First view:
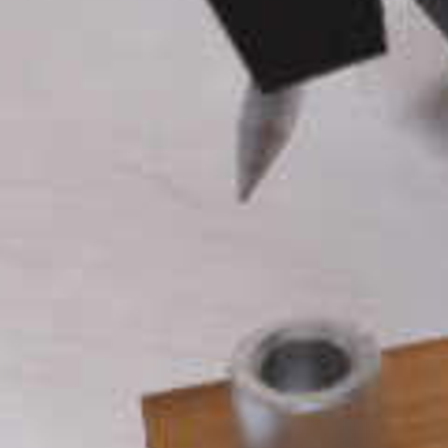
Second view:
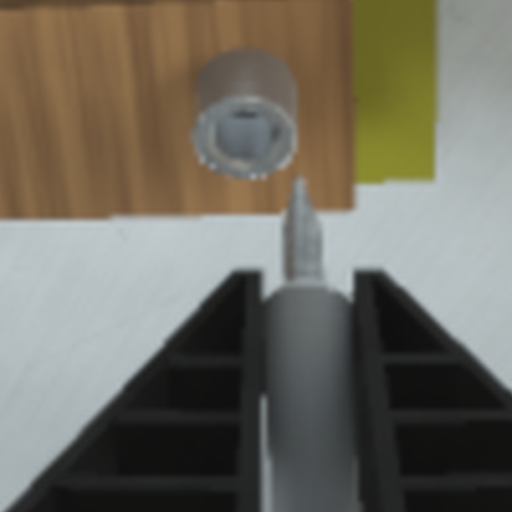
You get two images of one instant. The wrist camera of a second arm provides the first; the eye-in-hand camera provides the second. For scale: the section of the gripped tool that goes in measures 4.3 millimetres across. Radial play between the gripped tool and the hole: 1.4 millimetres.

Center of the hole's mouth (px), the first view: [304, 358]
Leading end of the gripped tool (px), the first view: [241, 202]
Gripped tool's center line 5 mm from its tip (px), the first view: [259, 145]
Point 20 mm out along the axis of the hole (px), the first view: [283, 131]
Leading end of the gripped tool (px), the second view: [298, 177]
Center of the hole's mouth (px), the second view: [244, 140]
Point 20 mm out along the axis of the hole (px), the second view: [240, 256]
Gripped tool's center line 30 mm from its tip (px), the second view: [312, 442]
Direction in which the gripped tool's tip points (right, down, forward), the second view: [-0.04, -0.81, 0.59]
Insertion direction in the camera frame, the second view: [0.00, -0.54, 0.84]
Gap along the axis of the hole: 10.9 mm
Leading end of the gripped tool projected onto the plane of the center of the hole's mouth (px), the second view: [297, 117]
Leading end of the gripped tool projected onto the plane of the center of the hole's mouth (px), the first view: [253, 319]
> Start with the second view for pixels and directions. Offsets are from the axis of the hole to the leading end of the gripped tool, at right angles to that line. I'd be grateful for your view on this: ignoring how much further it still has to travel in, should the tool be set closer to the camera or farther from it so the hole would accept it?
farther
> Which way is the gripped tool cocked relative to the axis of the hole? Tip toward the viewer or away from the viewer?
Toward
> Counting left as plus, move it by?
6.0 mm
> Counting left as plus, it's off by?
-6.0 mm
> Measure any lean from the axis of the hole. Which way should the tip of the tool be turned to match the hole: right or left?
Right
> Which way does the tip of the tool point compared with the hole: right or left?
Left
